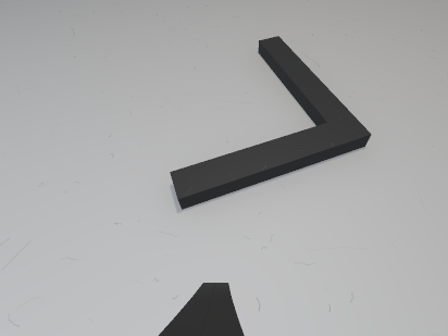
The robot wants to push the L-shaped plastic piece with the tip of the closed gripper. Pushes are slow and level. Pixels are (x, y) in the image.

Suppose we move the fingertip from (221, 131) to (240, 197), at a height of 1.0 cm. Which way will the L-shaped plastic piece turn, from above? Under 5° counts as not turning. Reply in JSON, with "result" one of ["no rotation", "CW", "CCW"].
{"result": "CCW"}
